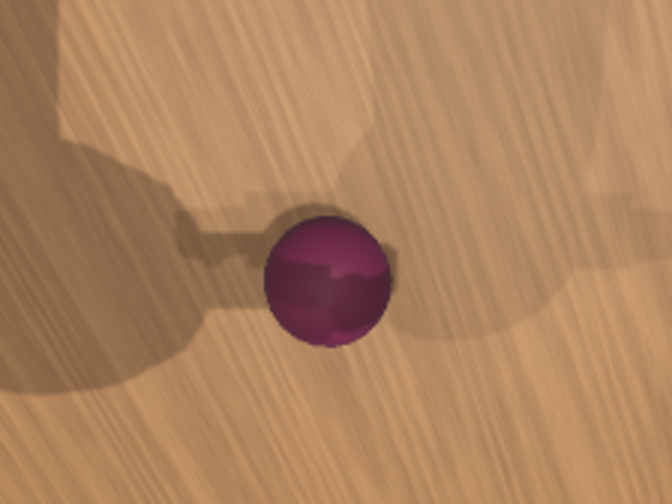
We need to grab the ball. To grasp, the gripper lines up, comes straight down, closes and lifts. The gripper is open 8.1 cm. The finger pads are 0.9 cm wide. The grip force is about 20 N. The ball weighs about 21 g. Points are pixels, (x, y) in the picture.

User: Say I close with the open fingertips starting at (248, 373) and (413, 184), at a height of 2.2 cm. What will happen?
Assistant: It's held firmly, and lifts cleanly.
